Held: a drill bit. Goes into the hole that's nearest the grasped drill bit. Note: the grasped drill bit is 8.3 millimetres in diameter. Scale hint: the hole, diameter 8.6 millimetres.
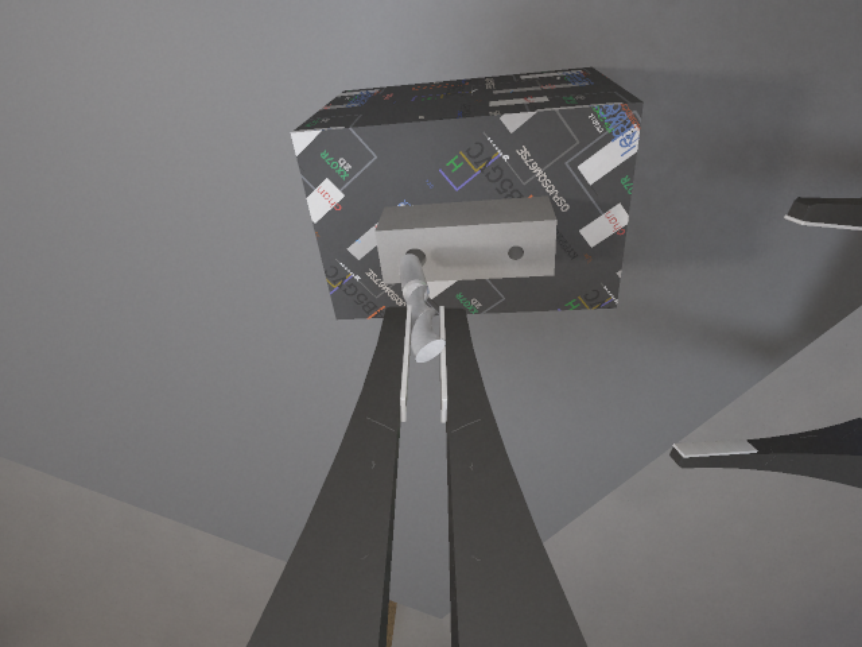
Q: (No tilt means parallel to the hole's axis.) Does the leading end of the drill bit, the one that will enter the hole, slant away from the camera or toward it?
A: away
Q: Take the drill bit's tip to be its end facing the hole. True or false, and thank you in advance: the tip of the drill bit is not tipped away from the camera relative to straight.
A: False
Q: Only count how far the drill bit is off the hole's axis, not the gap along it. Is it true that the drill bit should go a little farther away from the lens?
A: Yes
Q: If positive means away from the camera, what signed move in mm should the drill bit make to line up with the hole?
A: +1.9 mm
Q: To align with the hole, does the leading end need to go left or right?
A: right
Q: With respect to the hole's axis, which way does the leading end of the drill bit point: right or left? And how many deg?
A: left, 7.2°
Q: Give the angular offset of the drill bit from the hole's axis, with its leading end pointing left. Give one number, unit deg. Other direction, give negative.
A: 7.2
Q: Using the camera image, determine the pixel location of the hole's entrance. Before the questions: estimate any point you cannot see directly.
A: (415, 258)
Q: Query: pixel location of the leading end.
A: (409, 264)
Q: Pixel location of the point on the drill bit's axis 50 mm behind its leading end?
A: (420, 311)
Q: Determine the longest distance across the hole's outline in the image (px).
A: 22 px
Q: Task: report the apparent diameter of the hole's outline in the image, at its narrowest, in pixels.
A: 20 px
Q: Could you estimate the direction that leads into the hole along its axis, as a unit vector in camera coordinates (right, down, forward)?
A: [0.07, -0.56, 0.82]
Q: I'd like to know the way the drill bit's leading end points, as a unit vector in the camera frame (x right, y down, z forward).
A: [-0.10, -0.37, 0.92]
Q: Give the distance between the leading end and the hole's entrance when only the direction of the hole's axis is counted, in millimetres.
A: 9.3 mm
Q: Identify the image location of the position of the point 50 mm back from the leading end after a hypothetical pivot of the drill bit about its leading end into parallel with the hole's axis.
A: (390, 344)
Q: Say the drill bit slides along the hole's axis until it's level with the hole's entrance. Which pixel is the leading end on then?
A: (411, 253)
